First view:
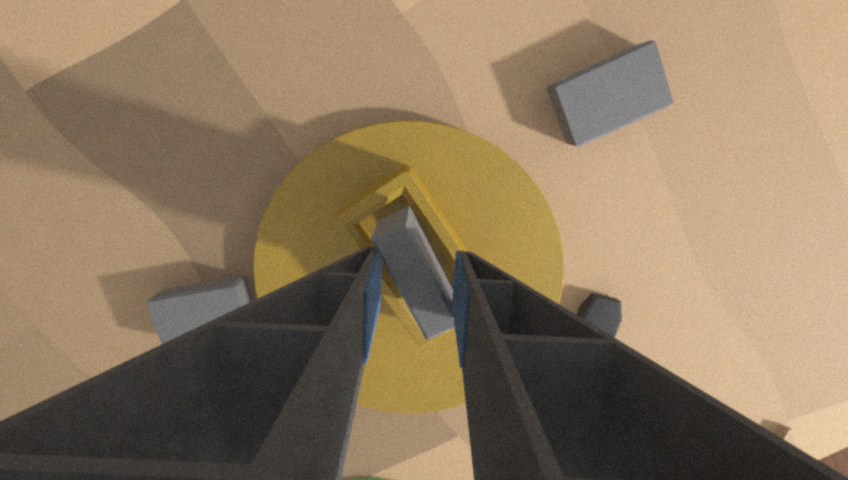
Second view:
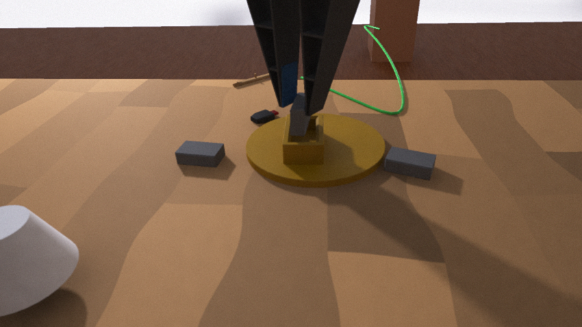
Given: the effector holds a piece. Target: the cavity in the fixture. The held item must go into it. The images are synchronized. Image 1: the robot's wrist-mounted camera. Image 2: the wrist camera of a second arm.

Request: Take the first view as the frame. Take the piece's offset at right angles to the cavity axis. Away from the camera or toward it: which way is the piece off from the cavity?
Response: toward

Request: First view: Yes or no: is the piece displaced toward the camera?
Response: Yes

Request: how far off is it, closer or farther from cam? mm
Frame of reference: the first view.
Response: closer, 2 mm

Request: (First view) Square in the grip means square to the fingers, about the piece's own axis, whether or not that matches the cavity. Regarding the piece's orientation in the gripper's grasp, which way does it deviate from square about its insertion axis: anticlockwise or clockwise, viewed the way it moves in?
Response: Anticlockwise

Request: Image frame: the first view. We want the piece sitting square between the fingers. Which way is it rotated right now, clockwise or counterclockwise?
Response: Right now it's rotated counterclockwise, by 29°.

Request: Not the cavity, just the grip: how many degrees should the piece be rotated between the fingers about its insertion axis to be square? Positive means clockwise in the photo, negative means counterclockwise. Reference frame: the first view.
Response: 29°

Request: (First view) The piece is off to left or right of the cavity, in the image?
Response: Right

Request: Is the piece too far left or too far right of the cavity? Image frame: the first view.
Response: right

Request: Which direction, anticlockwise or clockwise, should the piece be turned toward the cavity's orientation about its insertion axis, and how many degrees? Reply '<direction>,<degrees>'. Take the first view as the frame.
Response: anticlockwise,7

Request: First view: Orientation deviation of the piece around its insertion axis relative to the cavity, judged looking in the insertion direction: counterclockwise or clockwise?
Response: clockwise
